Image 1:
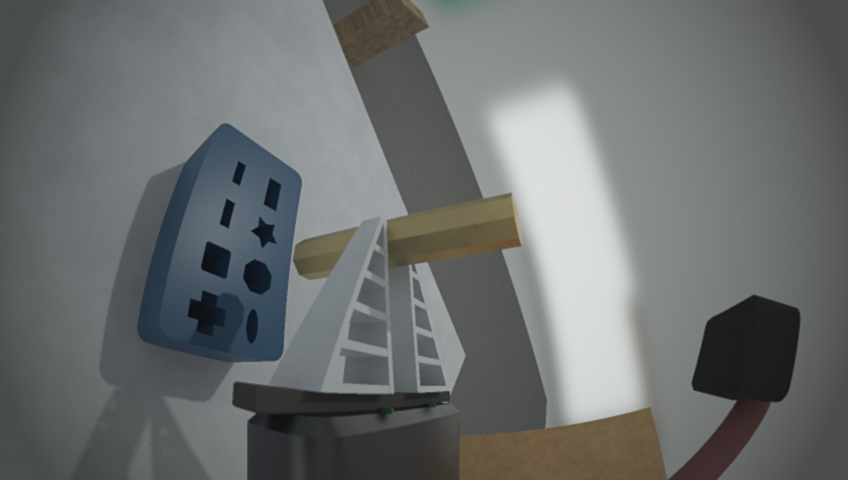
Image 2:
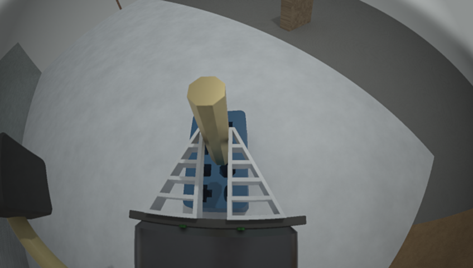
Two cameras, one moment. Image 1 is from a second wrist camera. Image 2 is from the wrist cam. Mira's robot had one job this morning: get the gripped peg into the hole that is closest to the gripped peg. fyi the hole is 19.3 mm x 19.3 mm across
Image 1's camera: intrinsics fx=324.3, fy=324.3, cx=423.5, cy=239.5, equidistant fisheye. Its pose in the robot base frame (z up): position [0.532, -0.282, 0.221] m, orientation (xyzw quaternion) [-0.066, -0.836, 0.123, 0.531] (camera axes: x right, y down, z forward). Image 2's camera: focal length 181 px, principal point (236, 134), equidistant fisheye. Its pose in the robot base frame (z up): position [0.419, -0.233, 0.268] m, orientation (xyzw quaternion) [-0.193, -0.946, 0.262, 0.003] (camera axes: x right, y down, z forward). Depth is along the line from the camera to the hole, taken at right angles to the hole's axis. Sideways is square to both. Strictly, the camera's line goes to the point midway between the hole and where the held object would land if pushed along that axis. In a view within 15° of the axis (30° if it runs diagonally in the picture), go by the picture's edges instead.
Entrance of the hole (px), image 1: (257, 277)
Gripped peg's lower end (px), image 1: (306, 259)
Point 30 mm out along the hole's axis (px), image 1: (290, 264)
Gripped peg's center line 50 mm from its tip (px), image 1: (399, 241)
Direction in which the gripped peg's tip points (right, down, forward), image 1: [-0.92, 0.17, 0.36]
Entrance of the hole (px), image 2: (227, 169)
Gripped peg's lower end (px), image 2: (221, 156)
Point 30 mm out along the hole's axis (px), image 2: (223, 160)
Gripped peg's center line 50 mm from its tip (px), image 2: (215, 133)
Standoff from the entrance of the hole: 42.9 mm
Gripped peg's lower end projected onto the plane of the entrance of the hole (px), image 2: (227, 170)
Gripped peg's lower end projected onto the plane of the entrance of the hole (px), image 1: (257, 277)
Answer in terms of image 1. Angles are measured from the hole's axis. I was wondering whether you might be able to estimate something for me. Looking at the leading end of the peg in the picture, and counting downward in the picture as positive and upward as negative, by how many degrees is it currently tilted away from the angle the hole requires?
-7°
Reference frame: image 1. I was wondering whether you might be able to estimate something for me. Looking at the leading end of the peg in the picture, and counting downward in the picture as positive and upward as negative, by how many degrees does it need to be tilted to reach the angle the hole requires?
+7°
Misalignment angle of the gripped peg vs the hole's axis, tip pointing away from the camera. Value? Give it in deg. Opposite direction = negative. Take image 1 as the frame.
-2
